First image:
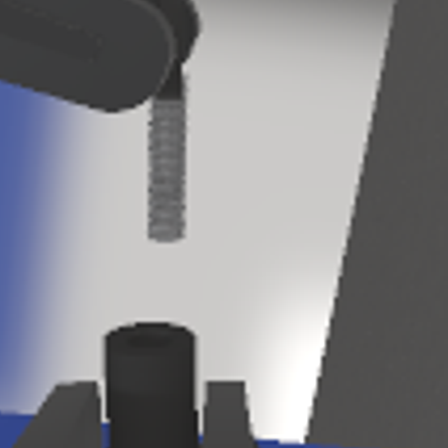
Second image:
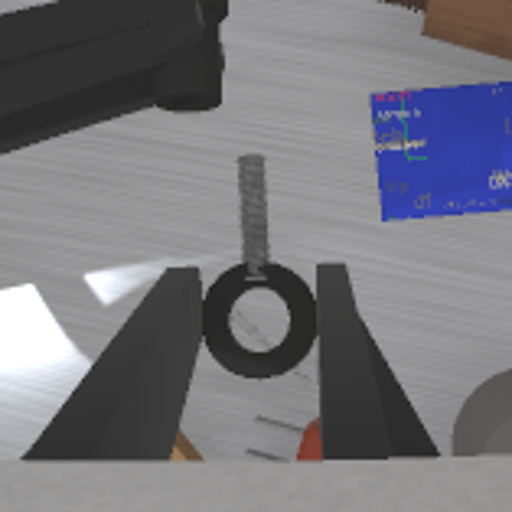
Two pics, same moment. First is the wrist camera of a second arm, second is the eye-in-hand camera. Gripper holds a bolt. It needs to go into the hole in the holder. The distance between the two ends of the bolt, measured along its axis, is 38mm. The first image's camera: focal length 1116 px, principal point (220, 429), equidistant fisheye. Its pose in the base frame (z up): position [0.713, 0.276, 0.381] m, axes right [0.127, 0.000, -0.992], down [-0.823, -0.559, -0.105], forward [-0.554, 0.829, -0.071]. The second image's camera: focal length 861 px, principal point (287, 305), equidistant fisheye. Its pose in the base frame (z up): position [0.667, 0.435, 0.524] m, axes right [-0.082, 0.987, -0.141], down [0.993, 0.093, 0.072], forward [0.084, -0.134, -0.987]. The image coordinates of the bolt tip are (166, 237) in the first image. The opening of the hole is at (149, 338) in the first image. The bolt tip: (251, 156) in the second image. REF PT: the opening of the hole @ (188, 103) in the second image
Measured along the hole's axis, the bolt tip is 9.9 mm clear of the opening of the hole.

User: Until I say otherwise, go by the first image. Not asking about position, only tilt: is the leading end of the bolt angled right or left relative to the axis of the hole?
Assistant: left
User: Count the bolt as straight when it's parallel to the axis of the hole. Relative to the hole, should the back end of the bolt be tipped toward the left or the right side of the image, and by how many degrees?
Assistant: Toward the left side, 2 degrees
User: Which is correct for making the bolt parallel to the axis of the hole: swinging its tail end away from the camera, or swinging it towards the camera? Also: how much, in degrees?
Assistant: towards, 1°
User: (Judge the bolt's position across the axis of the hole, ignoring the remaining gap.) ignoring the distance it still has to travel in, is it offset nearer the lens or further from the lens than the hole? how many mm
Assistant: further from the lens, 10.4 mm
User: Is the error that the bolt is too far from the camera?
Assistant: Yes
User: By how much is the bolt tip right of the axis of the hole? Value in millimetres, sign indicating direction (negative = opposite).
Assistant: 2.4
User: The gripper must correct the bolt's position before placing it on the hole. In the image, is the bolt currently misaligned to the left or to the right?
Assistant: To the right
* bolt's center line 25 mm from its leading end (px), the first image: (169, 44)
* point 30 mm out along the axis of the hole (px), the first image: (142, 97)
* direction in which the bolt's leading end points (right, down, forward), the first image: [-0.03, 0.90, 0.43]
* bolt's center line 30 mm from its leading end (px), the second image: (259, 332)
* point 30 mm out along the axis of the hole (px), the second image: (190, 275)
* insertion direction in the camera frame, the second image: [-0.03, -1.00, 0.06]
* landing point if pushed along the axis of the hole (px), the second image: (250, 101)
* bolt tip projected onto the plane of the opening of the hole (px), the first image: (167, 309)
